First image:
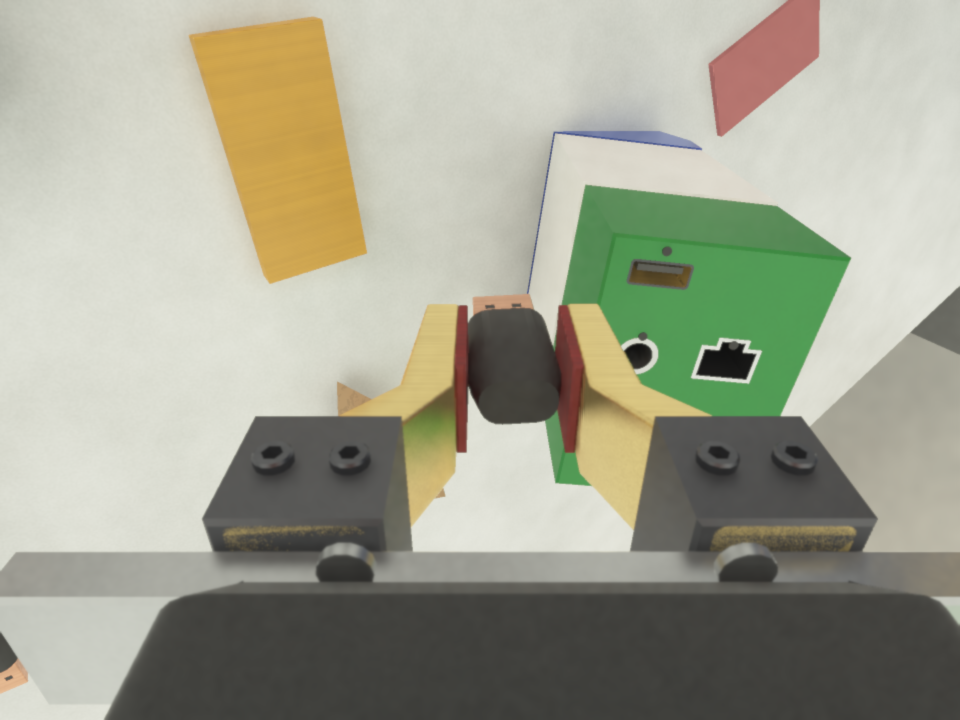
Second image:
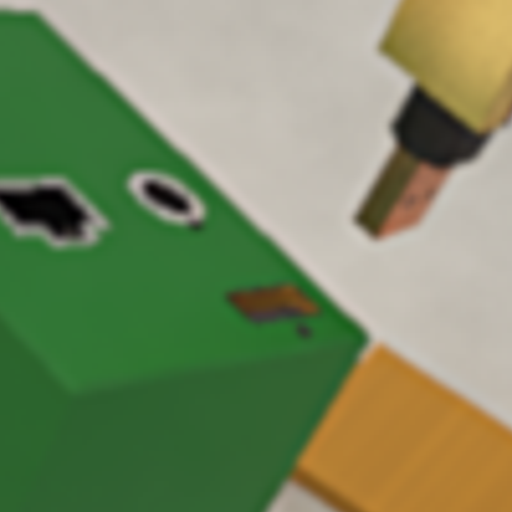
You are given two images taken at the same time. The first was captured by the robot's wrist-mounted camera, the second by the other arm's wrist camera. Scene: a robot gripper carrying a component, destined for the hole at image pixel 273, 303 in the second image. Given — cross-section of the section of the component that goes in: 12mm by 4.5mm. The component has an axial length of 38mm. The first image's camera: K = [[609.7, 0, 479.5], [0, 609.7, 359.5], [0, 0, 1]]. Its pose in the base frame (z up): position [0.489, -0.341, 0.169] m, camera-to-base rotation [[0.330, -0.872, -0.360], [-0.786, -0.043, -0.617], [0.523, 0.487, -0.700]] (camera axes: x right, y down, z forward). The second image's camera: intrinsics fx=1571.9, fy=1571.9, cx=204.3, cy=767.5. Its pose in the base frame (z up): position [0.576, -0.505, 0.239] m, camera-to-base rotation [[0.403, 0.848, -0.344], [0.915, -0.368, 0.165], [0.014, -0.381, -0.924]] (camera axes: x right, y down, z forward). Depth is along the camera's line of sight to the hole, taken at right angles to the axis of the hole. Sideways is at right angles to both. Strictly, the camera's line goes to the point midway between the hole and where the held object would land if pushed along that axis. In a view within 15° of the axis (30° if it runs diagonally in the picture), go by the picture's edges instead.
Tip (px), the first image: (501, 304)
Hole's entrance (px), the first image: (660, 274)
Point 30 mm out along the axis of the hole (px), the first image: (707, 346)
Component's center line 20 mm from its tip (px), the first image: (509, 349)
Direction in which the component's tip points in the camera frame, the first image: [-0.04, -0.48, 0.87]
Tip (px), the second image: (385, 223)
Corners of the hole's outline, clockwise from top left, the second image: (226, 295), (293, 286), (319, 311), (253, 321)
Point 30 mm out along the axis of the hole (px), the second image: (403, 63)
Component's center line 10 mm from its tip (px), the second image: (424, 158)
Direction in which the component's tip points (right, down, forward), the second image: [-0.42, 0.59, 0.69]
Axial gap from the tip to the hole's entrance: 1.7 mm
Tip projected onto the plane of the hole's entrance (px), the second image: (379, 234)
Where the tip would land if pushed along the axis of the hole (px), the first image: (501, 301)

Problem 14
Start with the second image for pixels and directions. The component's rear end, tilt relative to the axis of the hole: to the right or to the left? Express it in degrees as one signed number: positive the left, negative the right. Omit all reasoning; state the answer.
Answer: -1

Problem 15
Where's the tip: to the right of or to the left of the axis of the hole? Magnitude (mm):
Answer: Right, 7.1 mm

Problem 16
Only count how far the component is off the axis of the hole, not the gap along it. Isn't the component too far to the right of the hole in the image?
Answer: Yes

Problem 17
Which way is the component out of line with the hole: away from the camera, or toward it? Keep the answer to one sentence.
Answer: It is out of line away from the camera.

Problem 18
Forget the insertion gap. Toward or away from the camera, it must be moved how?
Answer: Toward the camera

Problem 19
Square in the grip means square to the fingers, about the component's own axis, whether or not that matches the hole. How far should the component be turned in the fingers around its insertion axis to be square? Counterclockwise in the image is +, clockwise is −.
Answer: -2°

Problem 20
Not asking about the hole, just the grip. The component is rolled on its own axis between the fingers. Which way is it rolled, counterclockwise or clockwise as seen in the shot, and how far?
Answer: Counterclockwise, 2°

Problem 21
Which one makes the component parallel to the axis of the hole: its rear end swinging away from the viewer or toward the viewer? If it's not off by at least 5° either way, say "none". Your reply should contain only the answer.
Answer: none

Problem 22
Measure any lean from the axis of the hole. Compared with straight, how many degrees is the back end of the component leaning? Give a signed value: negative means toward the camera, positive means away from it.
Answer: -3°

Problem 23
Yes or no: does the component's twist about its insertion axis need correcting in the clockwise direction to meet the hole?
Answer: Yes

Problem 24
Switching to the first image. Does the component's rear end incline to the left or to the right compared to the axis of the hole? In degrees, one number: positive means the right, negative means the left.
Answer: 3
